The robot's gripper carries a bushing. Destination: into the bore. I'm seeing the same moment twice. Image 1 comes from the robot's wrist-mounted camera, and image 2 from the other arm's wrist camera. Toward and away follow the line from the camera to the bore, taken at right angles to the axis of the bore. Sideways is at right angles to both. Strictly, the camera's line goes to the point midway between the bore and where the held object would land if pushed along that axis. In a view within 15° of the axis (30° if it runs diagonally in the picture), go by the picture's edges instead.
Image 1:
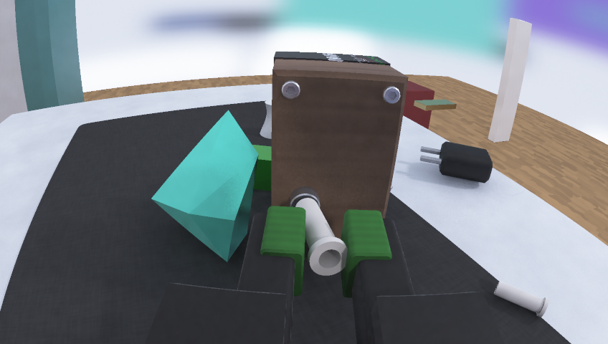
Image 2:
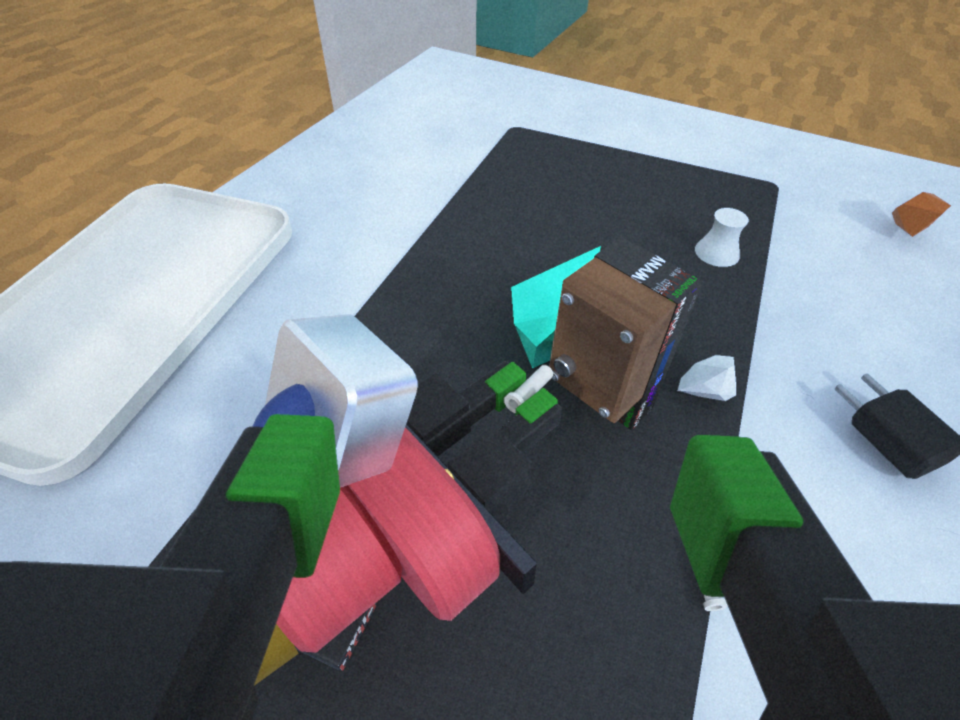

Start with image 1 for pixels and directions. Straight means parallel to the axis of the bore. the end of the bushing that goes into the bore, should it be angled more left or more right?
right
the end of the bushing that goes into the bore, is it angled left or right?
left
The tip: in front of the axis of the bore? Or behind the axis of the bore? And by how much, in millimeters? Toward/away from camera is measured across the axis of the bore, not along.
In front, 6 mm
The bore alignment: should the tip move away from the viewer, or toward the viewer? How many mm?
Away, 6 mm
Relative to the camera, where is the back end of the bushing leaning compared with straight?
Toward the camera
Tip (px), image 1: [306, 208]
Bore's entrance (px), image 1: [305, 207]
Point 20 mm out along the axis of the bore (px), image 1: [308, 247]
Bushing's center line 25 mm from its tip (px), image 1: [328, 256]
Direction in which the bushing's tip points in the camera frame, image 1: [-0.19, -0.32, 0.93]
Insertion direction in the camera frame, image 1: [-0.05, -0.45, 0.89]
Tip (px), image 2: [546, 371]
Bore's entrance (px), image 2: [561, 368]
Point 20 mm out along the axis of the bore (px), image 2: [531, 392]
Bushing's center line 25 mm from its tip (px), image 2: [514, 403]
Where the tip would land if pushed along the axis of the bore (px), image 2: [562, 359]
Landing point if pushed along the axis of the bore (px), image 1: [304, 189]
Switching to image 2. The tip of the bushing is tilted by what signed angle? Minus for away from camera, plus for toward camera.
-10.6°
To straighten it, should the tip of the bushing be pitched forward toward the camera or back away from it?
The tip should be pitched forward toward the camera.
